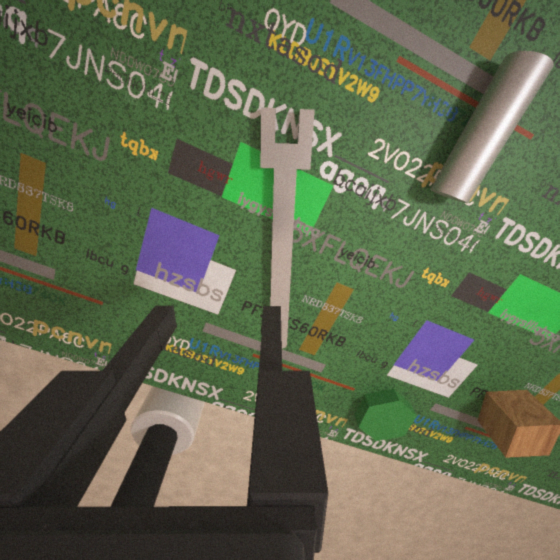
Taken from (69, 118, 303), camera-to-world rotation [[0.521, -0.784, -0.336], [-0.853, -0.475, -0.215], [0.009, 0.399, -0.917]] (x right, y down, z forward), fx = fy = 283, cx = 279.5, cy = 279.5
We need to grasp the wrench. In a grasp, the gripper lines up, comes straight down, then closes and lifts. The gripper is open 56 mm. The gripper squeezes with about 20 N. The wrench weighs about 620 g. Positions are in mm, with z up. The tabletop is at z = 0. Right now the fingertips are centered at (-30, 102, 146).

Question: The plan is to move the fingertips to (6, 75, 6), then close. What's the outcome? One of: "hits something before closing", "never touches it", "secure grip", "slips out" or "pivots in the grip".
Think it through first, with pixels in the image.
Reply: Open fingertips: (254, 234) and (307, 235)
Their height above the table: 6 mm
Way in: clear.
The fingers overlap it by 6 mm from their tips.
Width at the pads: 21 mm
Once gripped, the pads press on it head-on.
Weight: about 620 g
Center of mass: (282, 236), 1 mm horizontally from the middle of where it's gripped
The pads can hold that.
Answer: secure grip

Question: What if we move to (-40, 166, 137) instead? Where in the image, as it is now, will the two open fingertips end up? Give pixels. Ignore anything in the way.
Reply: (78, 275) and (167, 275)

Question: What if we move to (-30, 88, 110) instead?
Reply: (207, 299) and (280, 299)

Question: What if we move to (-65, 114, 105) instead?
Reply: (160, 316) and (230, 316)

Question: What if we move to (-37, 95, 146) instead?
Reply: (180, 328) and (266, 328)

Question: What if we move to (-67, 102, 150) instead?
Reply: (150, 361) and (235, 361)

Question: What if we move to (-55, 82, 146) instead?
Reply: (186, 356) and (268, 356)

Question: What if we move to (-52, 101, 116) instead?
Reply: (177, 317) and (251, 317)
